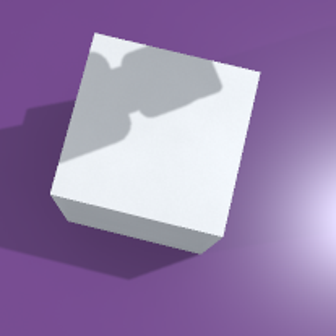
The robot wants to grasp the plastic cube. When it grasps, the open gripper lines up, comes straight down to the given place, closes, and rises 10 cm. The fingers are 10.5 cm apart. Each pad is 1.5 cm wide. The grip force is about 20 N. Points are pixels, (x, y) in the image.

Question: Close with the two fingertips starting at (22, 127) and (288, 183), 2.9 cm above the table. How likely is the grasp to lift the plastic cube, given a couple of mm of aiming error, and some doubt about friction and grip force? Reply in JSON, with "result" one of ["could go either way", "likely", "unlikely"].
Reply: {"result": "likely"}
